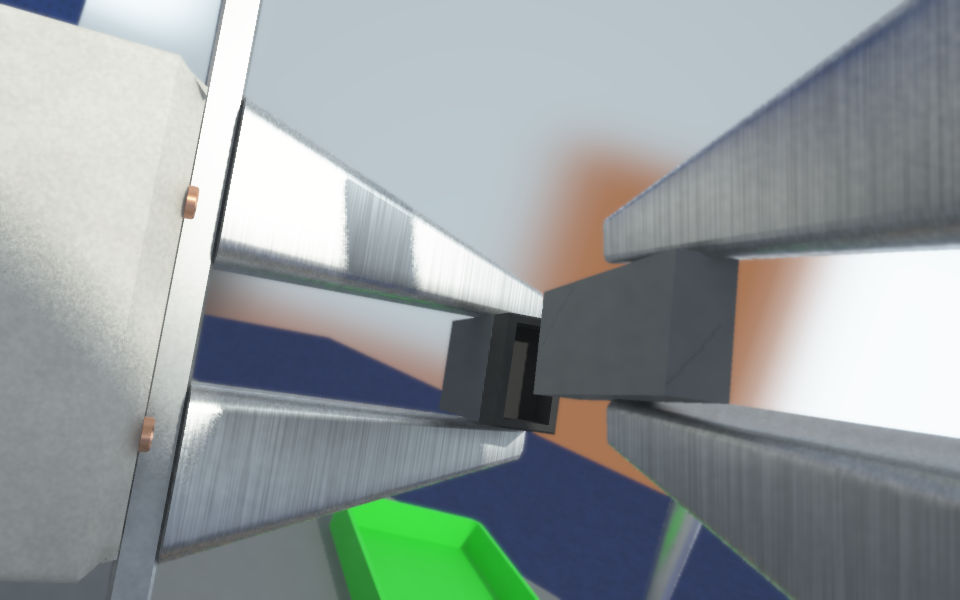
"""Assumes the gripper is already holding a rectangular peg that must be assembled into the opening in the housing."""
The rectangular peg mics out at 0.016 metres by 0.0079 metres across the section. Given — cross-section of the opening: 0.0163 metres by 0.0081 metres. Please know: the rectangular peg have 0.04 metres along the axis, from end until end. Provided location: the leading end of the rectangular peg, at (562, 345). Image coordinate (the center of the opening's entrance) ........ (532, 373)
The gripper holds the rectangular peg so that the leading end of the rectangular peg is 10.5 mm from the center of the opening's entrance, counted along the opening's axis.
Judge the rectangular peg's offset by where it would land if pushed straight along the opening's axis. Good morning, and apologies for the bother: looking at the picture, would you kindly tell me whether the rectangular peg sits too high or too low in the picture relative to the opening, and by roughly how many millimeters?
Too high, by 4.7 mm

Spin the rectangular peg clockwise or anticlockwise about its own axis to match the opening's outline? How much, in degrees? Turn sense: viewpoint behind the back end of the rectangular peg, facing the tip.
1° clockwise

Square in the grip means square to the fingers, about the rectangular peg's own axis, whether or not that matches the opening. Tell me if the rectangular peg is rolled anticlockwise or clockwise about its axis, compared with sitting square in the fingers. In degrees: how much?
10° clockwise

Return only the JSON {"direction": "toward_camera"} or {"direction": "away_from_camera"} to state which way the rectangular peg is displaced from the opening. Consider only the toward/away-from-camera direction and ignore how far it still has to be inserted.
{"direction": "away_from_camera"}

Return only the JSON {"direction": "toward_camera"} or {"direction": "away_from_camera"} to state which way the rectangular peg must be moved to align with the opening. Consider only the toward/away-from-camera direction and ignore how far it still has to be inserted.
{"direction": "toward_camera"}

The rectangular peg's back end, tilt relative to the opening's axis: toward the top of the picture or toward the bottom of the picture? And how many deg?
3° up

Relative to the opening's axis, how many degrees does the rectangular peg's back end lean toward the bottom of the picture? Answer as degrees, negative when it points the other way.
-3

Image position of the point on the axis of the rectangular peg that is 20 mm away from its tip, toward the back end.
(619, 337)

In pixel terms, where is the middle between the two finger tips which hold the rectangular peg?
(634, 330)

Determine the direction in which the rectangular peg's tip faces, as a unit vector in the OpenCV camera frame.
[-0.29, 0.11, 0.95]

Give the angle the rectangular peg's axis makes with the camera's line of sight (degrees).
22

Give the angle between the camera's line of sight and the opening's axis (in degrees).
20

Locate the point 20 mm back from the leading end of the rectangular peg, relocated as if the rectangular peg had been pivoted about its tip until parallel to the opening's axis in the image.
(618, 345)

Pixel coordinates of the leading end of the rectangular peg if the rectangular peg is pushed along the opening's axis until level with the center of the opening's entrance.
(539, 346)
